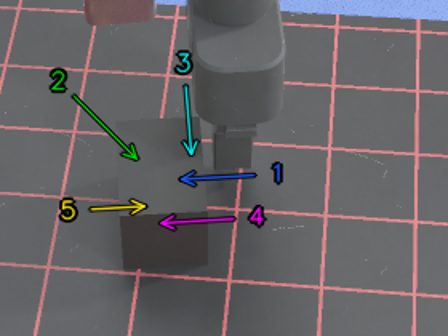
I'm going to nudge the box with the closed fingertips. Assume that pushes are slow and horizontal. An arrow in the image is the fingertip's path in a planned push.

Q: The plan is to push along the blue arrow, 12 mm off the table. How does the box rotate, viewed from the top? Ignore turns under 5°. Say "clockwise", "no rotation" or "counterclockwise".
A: counterclockwise
